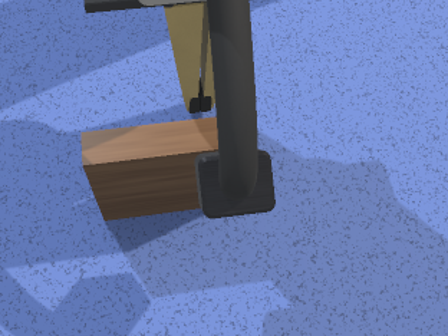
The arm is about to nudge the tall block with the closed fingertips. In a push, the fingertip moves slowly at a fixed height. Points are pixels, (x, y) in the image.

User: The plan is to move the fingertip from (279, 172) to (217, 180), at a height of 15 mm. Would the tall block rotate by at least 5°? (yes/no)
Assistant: no

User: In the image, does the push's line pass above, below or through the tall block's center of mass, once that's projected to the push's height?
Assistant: Through it

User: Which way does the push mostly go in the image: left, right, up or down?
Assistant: left
